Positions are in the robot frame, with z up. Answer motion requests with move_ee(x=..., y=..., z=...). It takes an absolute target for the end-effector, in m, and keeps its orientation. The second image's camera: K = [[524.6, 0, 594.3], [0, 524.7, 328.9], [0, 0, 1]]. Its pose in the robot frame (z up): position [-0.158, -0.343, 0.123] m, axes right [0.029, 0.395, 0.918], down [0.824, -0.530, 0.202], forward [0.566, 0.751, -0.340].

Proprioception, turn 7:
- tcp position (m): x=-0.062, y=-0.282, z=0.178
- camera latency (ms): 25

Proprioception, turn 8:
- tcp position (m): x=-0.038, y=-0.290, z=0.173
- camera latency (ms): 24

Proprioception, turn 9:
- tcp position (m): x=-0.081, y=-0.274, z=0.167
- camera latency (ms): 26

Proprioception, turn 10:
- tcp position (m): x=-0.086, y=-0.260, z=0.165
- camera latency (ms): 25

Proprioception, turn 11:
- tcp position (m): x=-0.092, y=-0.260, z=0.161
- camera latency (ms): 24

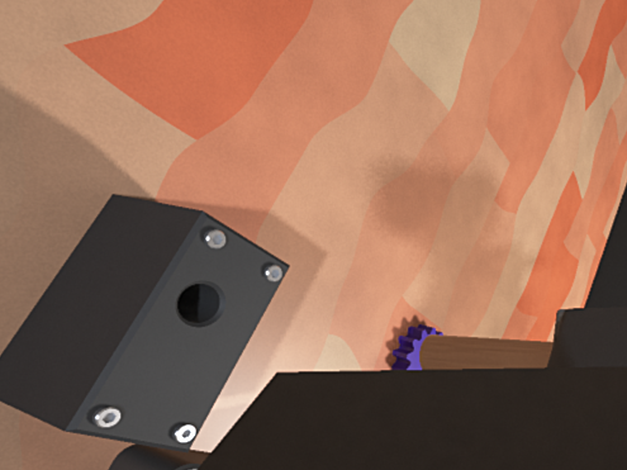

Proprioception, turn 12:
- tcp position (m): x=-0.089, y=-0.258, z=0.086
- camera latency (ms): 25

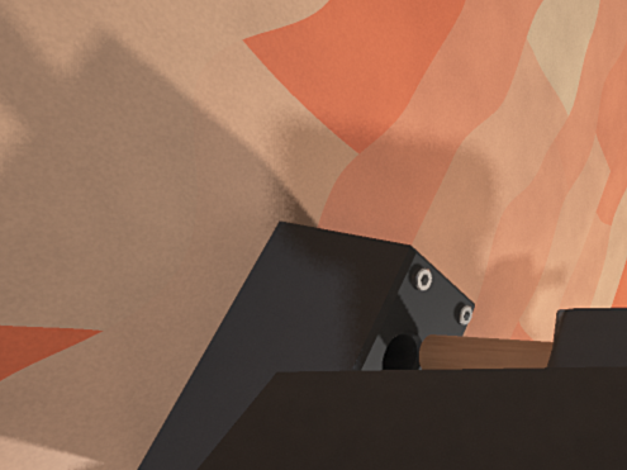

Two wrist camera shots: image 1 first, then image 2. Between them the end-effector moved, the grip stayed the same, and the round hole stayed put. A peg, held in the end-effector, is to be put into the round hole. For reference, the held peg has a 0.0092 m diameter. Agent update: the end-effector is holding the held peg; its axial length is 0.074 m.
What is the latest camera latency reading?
25 ms

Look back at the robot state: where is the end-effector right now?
x=-0.089, y=-0.258, z=0.086

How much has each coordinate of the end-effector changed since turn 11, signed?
x=0.003, y=0.002, z=-0.075
